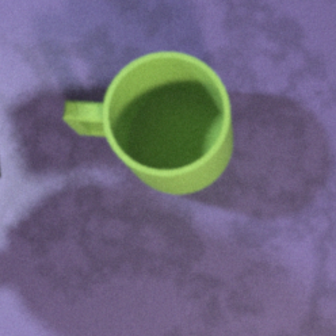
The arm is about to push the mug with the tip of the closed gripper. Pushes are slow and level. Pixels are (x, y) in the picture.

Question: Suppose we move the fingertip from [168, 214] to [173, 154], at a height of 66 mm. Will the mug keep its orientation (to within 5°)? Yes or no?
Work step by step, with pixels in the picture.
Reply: In the picture, it goes mostly up.
The center of mass is at [165, 128]. Projected to the push's height, it's at [159, 117].
The push's line passes right of the center of mass.
Pushing up, right of the center of mass, turns it counterclockwise.
Answer: No
